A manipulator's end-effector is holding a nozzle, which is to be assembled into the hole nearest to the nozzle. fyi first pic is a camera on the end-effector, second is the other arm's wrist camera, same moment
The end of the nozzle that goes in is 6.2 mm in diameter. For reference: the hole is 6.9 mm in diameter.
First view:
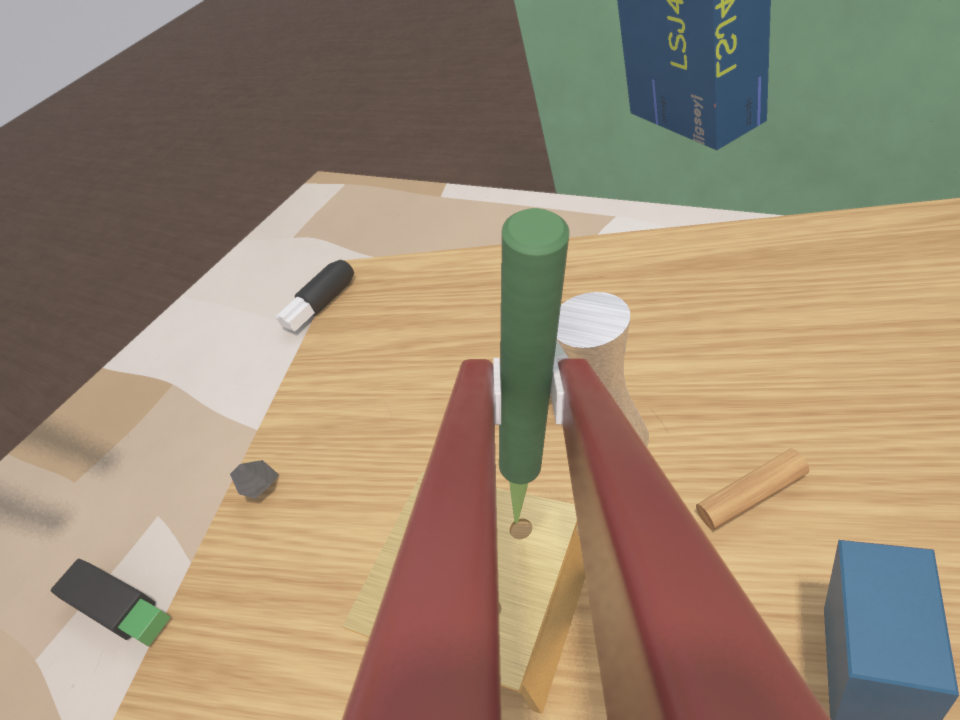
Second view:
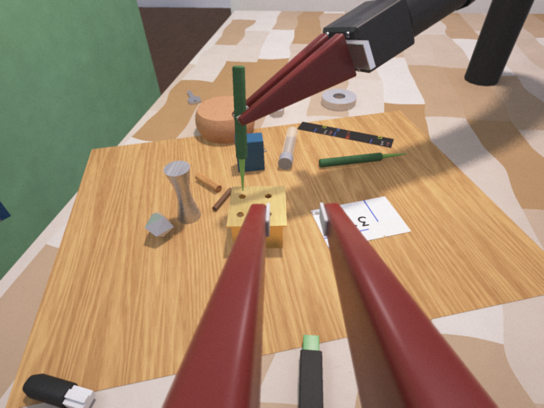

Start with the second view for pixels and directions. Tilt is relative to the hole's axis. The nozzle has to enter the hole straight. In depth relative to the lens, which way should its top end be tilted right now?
Toward the lens

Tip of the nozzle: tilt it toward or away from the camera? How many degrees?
Away, 15.8°

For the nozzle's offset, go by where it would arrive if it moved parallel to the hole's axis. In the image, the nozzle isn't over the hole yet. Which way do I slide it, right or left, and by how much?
Left, 1.2 mm

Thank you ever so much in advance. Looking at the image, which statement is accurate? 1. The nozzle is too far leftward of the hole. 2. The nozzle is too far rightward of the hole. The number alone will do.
2

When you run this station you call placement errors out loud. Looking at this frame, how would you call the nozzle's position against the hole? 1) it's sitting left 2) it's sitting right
2

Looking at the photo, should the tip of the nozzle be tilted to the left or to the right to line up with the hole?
To the right.

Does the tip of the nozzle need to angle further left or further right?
Further right
